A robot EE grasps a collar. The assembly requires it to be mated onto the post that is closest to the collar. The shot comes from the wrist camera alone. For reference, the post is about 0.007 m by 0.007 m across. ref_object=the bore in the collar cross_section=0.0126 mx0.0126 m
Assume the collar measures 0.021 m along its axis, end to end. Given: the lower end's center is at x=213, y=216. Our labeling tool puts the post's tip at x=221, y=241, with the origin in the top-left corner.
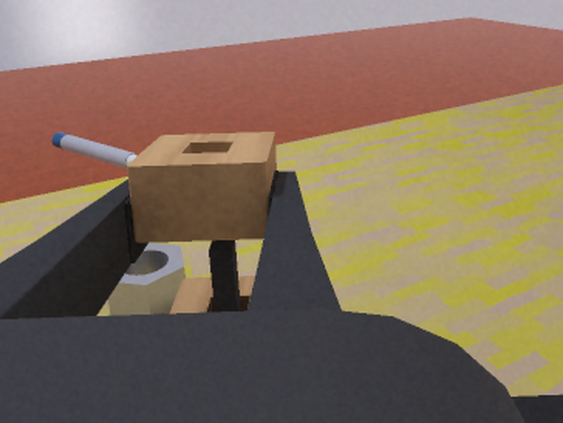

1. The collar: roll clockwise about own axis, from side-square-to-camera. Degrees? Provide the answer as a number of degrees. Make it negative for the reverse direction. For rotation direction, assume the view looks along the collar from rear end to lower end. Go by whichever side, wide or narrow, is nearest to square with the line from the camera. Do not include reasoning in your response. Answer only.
11
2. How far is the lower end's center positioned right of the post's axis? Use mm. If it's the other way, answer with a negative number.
-2
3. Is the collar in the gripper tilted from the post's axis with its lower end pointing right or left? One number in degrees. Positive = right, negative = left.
-1
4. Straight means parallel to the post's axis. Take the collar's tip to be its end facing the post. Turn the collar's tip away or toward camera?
away
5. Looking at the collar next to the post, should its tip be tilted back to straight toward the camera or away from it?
Its tip should be tilted back away from the camera.
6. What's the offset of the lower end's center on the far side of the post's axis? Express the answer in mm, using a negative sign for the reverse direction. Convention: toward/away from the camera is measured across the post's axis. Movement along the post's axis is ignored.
-3
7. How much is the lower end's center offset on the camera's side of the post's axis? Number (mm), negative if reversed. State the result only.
3
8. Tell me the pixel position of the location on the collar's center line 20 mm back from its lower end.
x=208, y=149
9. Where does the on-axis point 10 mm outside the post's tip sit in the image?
x=219, y=210
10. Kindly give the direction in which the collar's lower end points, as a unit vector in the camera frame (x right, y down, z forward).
[0.03, 0.97, 0.22]
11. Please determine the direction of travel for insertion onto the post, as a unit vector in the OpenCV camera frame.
[0.02, 0.95, 0.32]
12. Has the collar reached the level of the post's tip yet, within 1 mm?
no
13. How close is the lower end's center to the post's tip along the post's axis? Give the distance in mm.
10 mm
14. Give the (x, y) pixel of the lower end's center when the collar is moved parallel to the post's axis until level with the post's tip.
x=216, y=246
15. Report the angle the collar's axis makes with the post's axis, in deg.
6°
